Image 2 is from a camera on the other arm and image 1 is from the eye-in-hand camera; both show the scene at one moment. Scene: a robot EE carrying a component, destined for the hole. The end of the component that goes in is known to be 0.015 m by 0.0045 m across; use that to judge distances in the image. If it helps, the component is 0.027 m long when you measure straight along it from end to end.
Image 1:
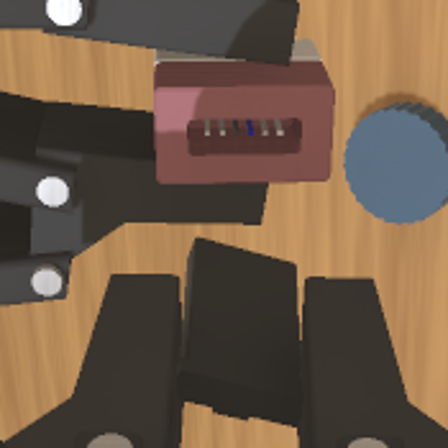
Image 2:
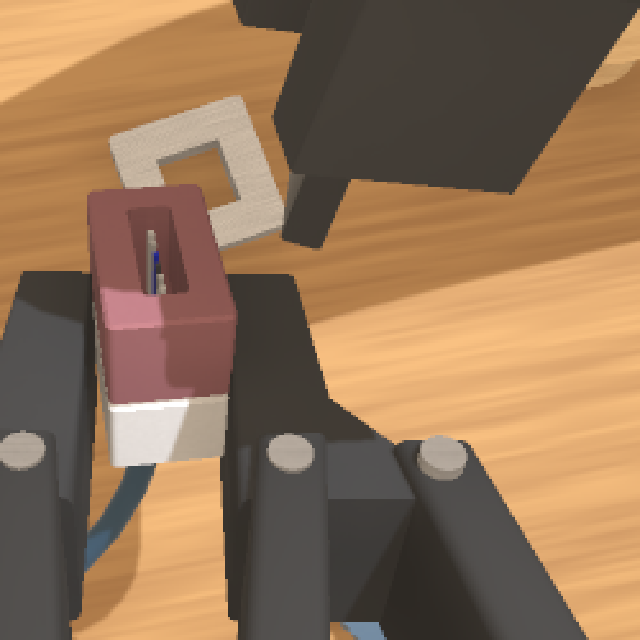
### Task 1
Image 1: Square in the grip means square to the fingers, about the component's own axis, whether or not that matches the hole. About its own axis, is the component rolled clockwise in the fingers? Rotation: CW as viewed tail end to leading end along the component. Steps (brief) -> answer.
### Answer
Across its leading end, its midline runs from (191, 246) to (291, 274)
Square in the fingers, that would run from (188, 259) to (295, 261)
So it's rolled about 18° clockwise
=> Yes

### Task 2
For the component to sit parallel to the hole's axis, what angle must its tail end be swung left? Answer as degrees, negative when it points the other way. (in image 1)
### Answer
-6

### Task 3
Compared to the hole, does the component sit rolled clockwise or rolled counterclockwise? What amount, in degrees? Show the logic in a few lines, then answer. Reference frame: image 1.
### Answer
Across its leading end, its midline runs from (191, 246) to (291, 274)
Matched to the hole, that would run from (188, 259) to (295, 261)
So it's rolled about 18° clockwise
=> 18° clockwise

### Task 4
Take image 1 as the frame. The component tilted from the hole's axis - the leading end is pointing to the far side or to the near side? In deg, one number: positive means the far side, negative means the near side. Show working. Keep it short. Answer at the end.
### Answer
Leading end at (242, 260)
20 mm back along its center line: (240, 358)
If it were straight, that would be at (252, 335)
The difference has a component of 23.5 px to the far side
At about 6.71 px/mm, that's 23.5 / 6.71 = 3.5 mm
Its tail end leans asin(3.5 / 20) = 10° that way, so its leading end points to the near side
=> -10

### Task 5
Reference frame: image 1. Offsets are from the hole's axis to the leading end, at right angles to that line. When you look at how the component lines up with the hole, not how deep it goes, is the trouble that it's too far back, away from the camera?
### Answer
Yes

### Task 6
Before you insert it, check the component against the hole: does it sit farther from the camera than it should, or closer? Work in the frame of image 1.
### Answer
Farther
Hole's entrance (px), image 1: (244, 137)
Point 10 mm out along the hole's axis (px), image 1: (249, 165)
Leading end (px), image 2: (304, 204)
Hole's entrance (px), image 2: (157, 248)
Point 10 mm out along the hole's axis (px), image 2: (157, 175)
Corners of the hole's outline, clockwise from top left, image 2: (126, 208), (169, 205), (190, 292), (142, 296)
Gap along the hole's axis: 5.1 mm
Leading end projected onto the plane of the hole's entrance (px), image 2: (300, 240)
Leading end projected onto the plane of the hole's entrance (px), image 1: (239, 244)

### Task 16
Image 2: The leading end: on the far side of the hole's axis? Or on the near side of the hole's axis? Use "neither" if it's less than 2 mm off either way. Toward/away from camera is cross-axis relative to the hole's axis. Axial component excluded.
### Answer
Far side

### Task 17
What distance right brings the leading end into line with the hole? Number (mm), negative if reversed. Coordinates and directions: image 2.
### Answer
-16.1

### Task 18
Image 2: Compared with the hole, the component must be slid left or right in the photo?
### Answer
Left
